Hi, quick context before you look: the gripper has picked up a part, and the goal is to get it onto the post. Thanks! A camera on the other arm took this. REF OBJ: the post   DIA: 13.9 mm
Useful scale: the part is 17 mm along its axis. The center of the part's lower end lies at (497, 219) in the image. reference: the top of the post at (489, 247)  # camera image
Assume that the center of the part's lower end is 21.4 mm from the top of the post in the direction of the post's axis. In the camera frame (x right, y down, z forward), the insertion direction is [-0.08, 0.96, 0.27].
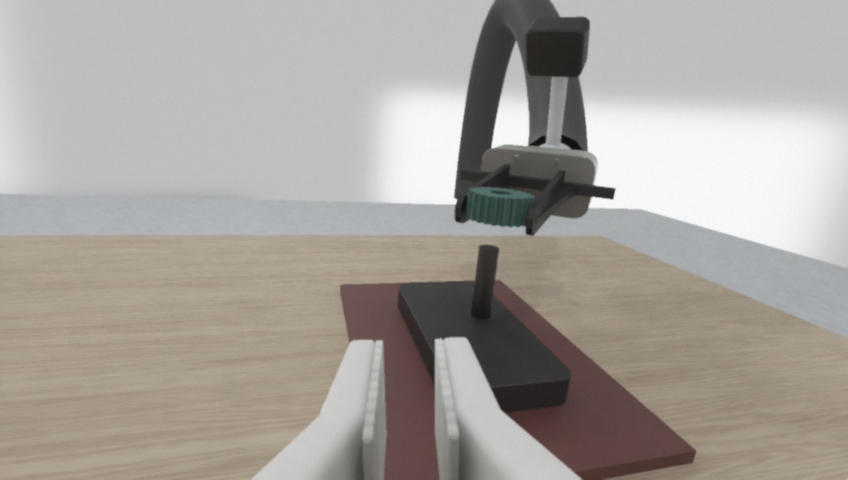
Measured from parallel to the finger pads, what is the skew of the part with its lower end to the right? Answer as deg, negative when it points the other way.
-0.1

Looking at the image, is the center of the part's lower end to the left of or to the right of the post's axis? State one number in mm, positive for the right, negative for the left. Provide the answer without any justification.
3.2

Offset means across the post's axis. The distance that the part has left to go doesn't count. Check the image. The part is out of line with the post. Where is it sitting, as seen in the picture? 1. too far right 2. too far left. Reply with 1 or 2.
1

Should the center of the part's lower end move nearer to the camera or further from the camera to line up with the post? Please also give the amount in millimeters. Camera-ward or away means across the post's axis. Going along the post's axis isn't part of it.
Can't tell exactly from this view: somewhere between 2.0 mm nearer and 9.0 mm further. A closer look or another angle would help.

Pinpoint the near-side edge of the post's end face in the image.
(488, 250)

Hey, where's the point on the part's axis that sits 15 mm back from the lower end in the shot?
(500, 196)

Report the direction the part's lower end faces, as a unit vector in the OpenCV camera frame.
[-0.08, 0.96, 0.27]

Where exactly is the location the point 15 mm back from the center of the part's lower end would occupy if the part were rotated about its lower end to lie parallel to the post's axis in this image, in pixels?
(500, 196)

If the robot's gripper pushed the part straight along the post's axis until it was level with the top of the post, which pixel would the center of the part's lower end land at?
(493, 250)
